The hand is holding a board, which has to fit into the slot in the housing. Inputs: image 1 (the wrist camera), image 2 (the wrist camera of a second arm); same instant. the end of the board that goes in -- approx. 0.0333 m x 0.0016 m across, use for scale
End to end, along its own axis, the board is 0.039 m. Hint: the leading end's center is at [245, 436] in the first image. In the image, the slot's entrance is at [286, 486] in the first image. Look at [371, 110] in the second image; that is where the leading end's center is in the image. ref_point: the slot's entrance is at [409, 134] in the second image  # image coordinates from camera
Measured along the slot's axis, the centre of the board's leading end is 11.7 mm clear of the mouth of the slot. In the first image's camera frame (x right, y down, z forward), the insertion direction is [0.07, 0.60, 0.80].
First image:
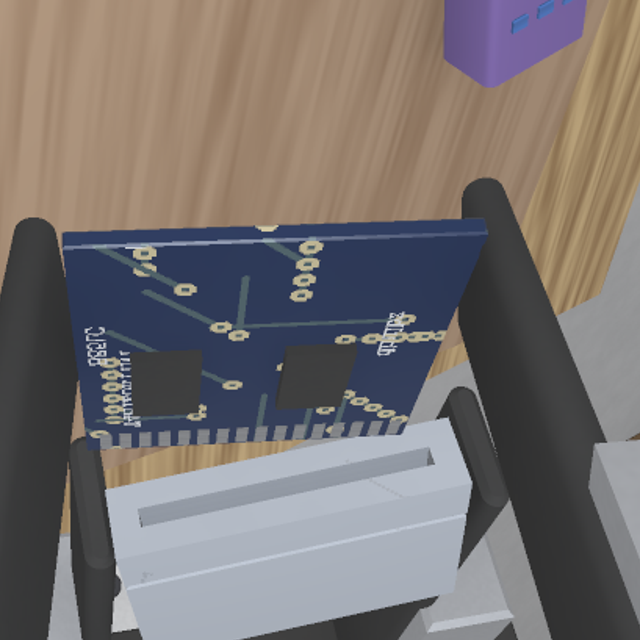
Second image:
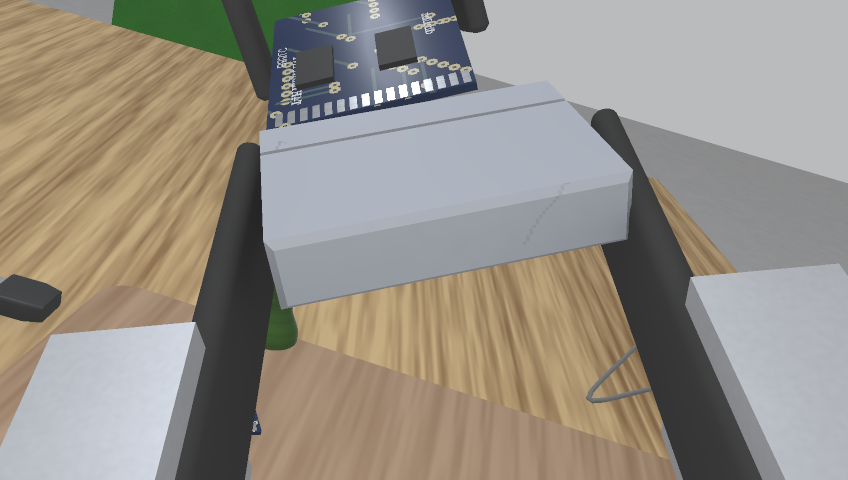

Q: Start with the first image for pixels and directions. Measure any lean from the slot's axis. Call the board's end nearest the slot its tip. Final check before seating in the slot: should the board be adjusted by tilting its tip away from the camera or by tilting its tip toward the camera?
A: It should be adjusted by tilting its tip 8° toward the camera.
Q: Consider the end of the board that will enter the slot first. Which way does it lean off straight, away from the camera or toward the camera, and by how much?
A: Away from the camera, 8°
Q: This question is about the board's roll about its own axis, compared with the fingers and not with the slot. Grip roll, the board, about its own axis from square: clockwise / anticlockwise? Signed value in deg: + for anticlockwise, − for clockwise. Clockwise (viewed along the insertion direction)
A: 1
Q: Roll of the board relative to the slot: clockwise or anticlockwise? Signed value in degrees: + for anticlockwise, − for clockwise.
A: -7
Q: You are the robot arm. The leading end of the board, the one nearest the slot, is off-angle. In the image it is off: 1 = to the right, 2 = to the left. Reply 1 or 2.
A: 2
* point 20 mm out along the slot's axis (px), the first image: [279, 387]
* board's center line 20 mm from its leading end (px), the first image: [260, 345]
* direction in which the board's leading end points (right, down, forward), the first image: [-0.06, 0.49, 0.87]
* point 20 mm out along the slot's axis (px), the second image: [388, 85]
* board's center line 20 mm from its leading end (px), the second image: [365, 49]
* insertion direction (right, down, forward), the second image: [0.19, 0.52, -0.83]
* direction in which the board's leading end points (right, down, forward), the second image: [0.11, 0.66, -0.74]
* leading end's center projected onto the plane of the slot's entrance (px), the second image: [383, 141]
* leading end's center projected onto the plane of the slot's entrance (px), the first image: [252, 491]
